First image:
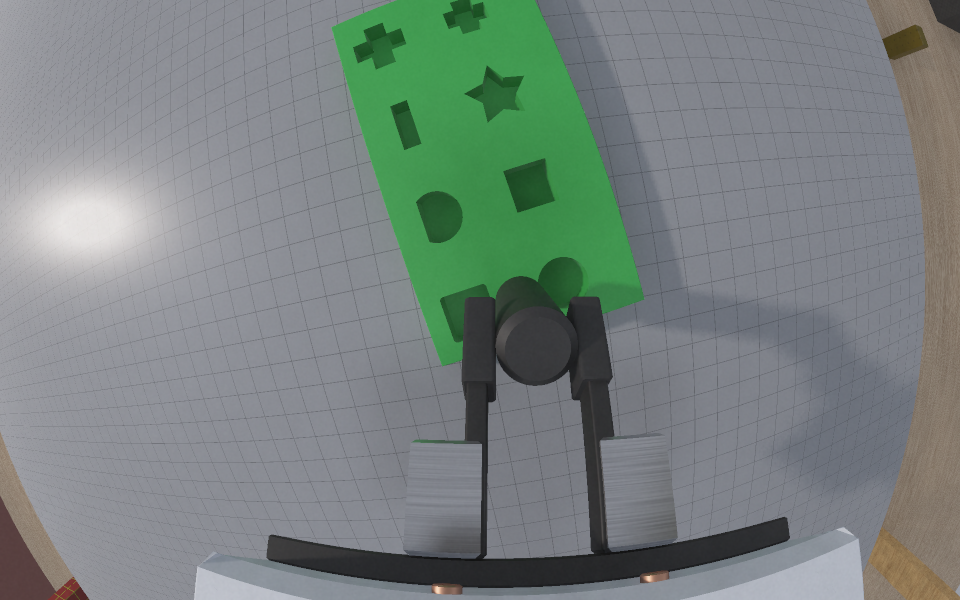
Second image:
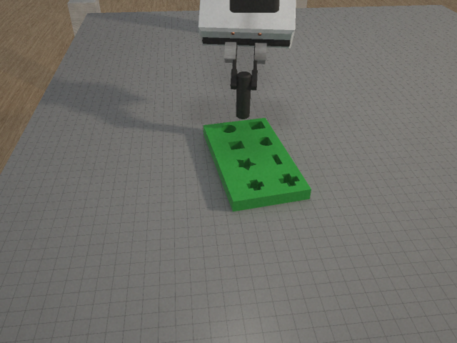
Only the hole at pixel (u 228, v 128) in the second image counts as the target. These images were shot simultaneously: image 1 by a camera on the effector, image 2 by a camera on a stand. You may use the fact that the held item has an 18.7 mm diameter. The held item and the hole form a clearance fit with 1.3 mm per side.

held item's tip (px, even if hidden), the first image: [520, 300]
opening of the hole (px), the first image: [563, 282]
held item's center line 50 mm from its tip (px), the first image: [533, 336]
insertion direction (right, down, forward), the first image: [0.04, -0.14, 0.99]
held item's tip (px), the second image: [242, 116]
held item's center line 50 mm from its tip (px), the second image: [243, 82]
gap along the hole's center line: 17 mm
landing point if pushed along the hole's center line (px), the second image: [242, 127]
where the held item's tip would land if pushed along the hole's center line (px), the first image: [518, 294]

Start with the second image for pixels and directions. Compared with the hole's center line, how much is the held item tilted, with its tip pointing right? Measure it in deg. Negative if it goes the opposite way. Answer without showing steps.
0

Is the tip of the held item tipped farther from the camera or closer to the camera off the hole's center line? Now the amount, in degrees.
closer, 2°

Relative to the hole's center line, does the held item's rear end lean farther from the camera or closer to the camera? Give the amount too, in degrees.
farther, 2°

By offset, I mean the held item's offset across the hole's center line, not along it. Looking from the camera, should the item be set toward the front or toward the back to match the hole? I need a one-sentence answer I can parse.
It should be set toward the front.

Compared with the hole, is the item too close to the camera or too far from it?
Too far
